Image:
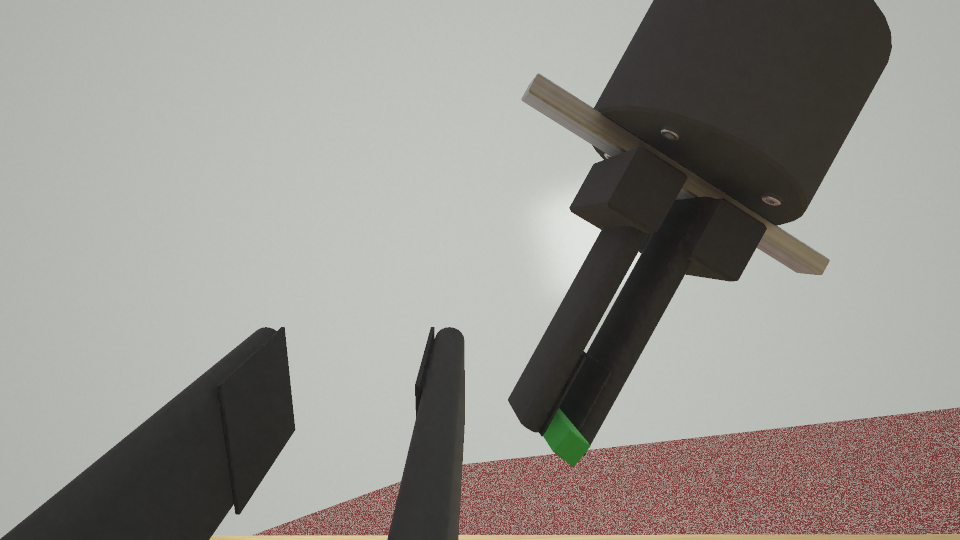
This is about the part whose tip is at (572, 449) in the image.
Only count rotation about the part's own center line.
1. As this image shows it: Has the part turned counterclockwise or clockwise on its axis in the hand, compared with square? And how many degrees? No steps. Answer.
Clockwise, 11 deg
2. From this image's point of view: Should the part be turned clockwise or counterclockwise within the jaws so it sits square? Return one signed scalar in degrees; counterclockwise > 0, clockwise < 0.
11
